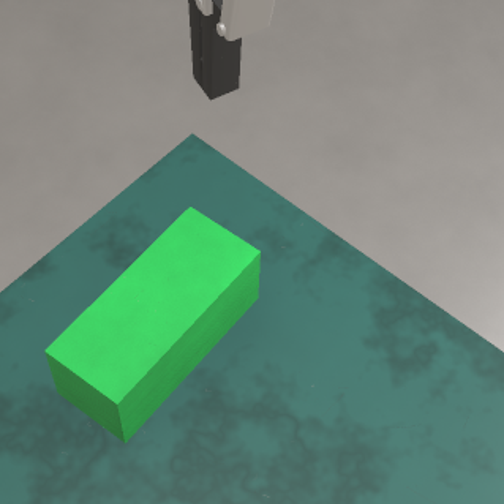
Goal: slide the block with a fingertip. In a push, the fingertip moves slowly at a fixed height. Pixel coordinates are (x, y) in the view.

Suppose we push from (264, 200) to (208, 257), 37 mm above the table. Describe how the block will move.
It slides along with almost no turn.
